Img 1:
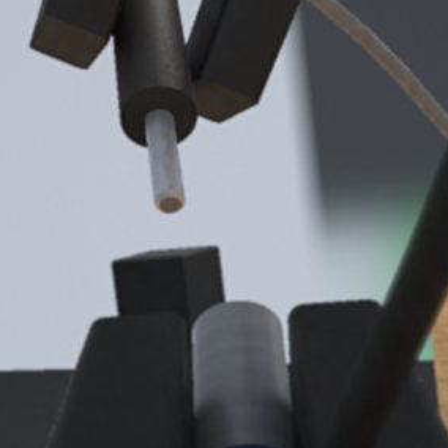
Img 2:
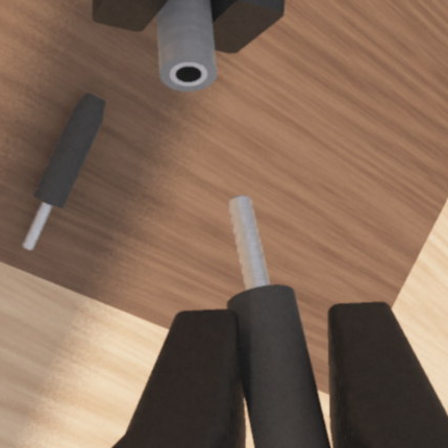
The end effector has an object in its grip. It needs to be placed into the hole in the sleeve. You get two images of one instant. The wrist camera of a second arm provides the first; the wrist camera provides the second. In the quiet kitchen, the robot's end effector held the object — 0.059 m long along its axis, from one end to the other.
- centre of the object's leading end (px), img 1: (170, 205)
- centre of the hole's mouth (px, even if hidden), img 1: (237, 332)
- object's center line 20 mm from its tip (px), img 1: (157, 109)
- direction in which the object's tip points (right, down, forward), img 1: [0.13, 0.68, -0.72]
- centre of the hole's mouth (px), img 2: (188, 74)
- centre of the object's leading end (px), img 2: (239, 199)
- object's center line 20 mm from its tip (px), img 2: (263, 310)
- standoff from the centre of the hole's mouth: 23.3 mm
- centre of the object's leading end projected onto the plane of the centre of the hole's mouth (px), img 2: (227, 84)
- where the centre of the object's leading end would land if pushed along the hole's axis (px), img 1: (170, 340)
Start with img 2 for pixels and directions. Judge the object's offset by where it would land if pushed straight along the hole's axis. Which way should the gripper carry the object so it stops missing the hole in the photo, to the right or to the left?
It should carry it to the left.
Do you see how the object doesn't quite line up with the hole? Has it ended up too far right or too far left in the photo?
It's ended up too far right.
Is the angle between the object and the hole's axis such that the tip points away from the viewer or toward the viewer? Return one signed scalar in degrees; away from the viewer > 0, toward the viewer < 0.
1
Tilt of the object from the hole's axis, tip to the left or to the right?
left
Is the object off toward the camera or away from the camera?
away from the camera
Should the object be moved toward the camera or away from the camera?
toward the camera
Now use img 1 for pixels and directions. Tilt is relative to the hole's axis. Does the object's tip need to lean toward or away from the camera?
It needs to lean toward the camera.
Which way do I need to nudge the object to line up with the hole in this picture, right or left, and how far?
Right, 7.4 mm
